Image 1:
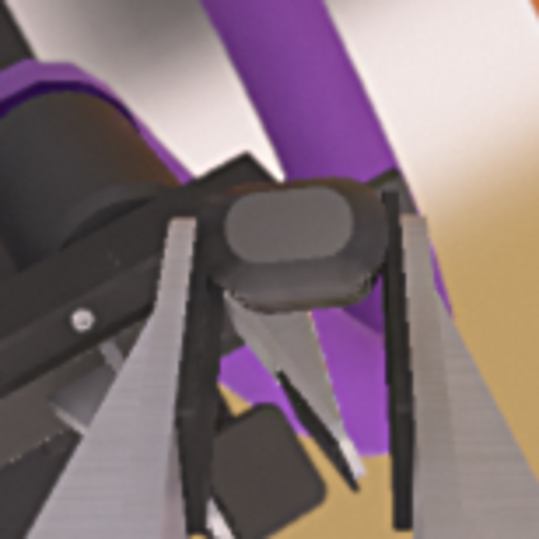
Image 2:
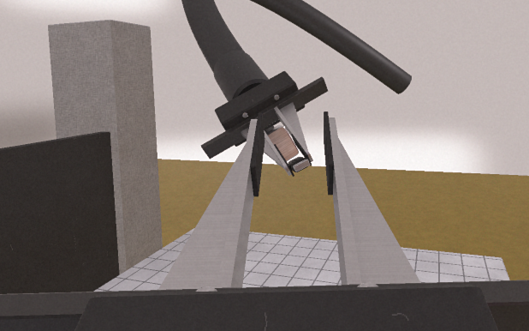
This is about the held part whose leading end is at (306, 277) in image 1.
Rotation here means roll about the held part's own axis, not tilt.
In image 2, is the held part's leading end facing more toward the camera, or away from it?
toward
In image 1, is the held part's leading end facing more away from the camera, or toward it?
away
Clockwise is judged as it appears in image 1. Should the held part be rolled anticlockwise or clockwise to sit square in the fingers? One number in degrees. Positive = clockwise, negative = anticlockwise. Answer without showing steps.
4.4
